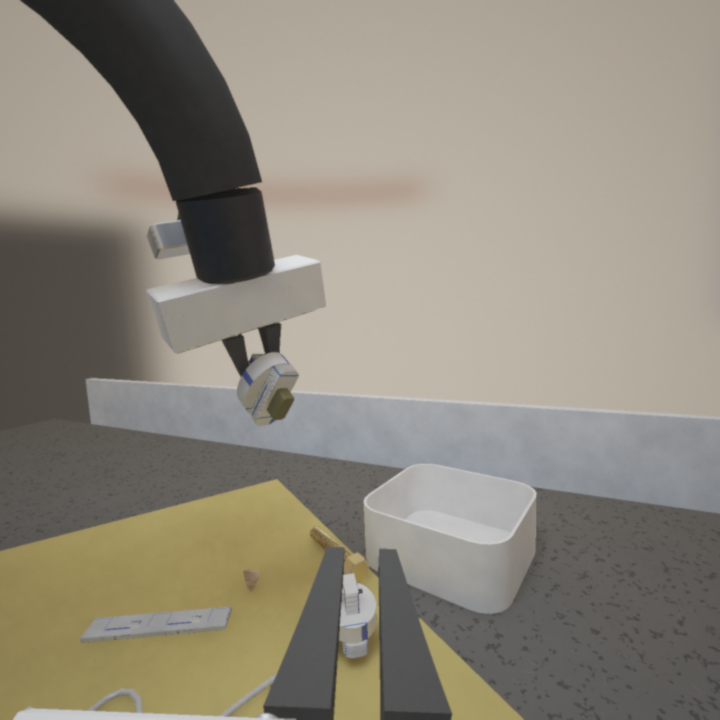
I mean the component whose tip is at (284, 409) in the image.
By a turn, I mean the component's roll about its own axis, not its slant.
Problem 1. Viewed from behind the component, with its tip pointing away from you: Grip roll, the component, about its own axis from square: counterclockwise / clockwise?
counterclockwise

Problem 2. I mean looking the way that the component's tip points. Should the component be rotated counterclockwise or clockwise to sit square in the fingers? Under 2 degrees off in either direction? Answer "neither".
clockwise

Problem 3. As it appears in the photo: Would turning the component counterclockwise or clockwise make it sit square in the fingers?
counterclockwise
